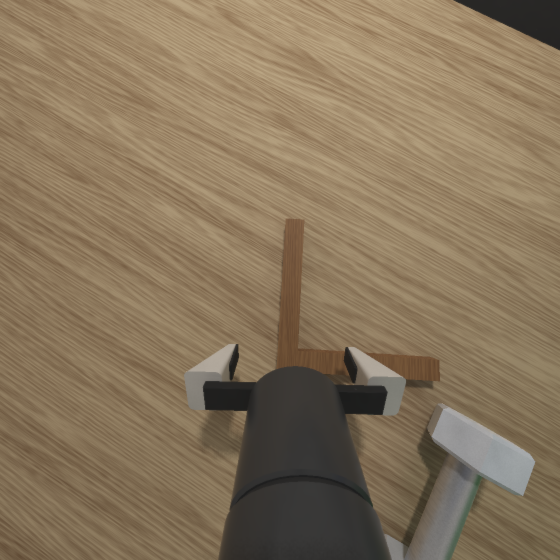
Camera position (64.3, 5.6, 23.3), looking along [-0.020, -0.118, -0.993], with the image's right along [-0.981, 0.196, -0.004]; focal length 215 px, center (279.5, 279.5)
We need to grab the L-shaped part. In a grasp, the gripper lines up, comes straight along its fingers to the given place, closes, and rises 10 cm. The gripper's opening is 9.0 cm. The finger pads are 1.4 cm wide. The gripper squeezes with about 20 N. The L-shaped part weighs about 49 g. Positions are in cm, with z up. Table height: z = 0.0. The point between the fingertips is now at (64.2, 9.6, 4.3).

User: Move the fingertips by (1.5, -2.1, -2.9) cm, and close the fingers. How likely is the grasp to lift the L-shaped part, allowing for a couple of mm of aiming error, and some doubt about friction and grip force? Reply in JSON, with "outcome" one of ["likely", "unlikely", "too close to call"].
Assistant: {"outcome": "too close to call"}

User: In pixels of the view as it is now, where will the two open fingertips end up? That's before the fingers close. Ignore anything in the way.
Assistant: (226, 326) and (316, 329)

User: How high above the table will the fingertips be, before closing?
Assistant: 1.5 cm
